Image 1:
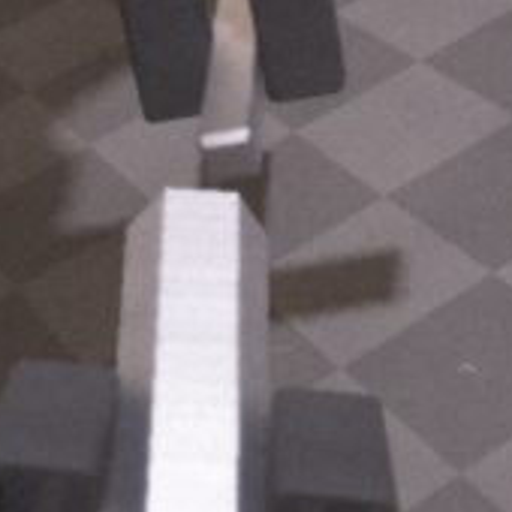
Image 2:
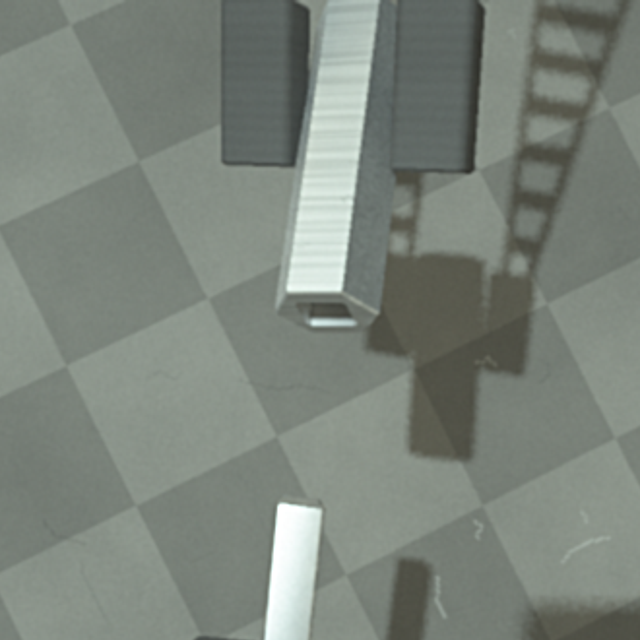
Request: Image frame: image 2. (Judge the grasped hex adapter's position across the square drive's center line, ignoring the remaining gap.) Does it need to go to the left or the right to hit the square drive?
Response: left

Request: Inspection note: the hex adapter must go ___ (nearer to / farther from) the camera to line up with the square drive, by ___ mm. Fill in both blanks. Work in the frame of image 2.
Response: Farther from, 5.8 mm

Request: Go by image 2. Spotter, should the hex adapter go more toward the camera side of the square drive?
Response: No

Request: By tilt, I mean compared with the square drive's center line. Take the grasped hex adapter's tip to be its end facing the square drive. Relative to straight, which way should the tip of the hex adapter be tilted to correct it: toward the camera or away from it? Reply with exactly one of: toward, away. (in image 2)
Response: away

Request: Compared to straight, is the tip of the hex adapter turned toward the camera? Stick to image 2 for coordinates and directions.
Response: Yes
